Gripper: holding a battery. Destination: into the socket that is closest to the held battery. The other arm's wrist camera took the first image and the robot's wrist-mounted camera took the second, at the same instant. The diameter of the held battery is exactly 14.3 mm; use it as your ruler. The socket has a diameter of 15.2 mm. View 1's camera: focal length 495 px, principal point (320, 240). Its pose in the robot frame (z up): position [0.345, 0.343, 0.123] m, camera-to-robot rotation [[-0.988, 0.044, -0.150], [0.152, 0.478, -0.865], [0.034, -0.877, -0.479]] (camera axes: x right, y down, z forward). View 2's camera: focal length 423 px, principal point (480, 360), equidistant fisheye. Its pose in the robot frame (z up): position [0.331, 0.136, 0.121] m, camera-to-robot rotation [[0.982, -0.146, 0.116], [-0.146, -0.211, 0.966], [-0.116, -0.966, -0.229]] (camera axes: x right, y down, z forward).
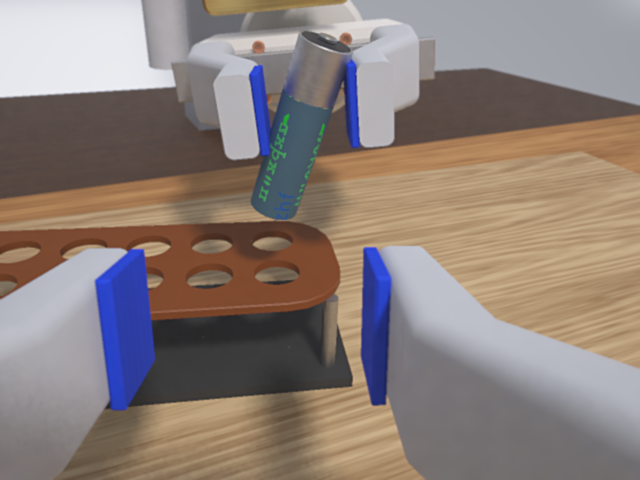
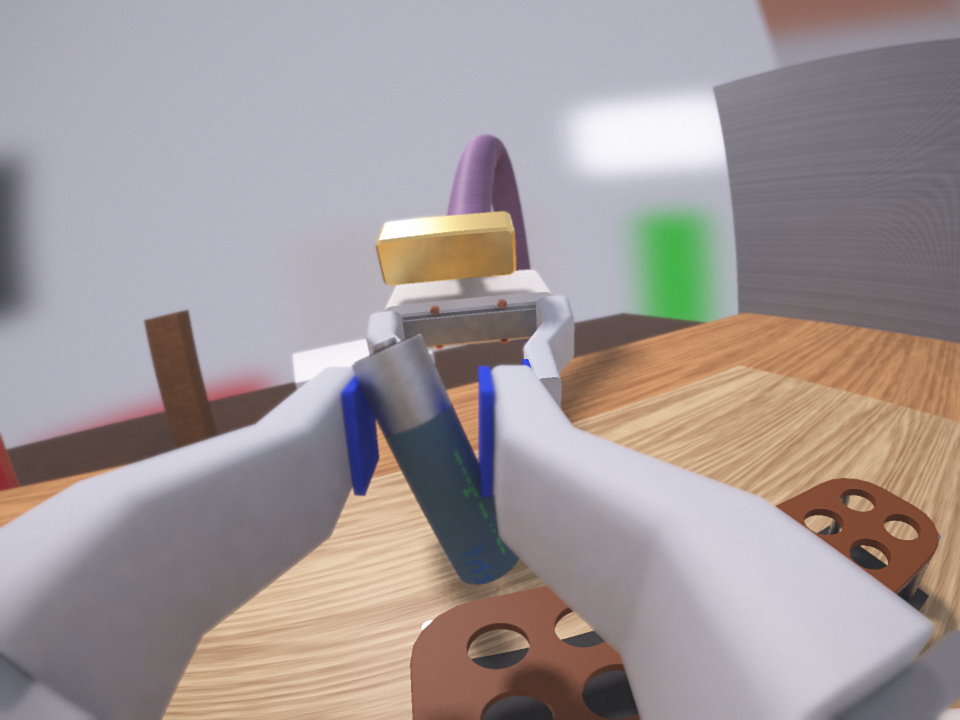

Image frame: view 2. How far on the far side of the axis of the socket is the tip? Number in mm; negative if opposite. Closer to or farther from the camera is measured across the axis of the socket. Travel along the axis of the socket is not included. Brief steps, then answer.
View 2: tip at (489, 563), socket at (498, 645)
View 1: tip at (273, 207), socket at (276, 272)
Let g be the gap along the axis, d the offset away from view 2's camera, and s the offset to the right in view 2
s ≈ 0.9 mm
In view 2 it looks 18.0 mm out along the axis: 0.62 g + 0.79 d - 0.01 s = 18.0
In view 1 it looks 19.5 mm out along the axis: 0.84 g - 0.54 d = 19.5
Solving: g = 25.2 mm, d = 3.0 mm
Answer: 3.0
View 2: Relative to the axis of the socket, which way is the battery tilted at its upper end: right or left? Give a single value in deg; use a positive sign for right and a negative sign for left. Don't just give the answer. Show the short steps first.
Tip at (489, 563)
50 mm back along its center line: (385, 348)
If it were straight, that would be at (457, 331)
The difference has a component of 76.9 px left
At about 5.62 px/mm, that's 76.9 / 5.62 = 13.7 mm
Its upper end leans asin(13.7 / 50) = 16° that way, so its tip points right
Answer: -16
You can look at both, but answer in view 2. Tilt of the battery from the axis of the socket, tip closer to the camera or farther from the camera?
Closer
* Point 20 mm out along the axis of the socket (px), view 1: (276, 217)
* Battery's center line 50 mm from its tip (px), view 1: (326, 41)
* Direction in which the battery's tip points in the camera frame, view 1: [-0.31, 0.79, 0.53]
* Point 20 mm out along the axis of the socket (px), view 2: (489, 590)
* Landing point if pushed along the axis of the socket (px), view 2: (500, 635)
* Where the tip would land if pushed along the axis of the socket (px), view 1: (274, 277)
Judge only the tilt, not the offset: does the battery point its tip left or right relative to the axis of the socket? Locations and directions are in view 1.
Left
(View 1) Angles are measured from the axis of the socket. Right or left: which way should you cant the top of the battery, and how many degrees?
Left, 16 degrees
